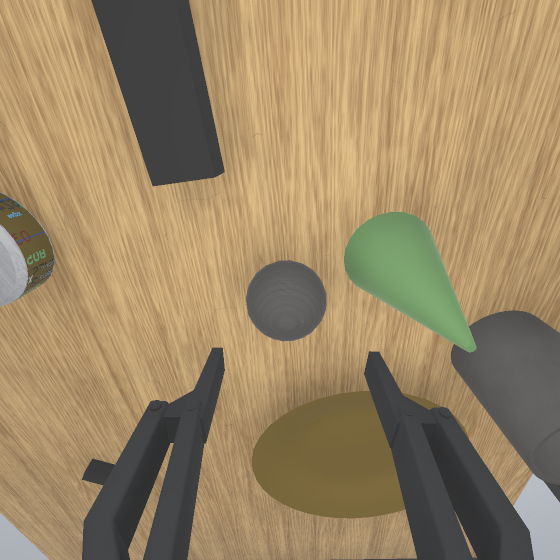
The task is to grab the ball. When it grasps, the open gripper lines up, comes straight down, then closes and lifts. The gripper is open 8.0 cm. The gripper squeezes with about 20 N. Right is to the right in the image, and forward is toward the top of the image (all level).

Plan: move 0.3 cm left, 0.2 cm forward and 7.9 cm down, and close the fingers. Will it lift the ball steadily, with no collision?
Yes.
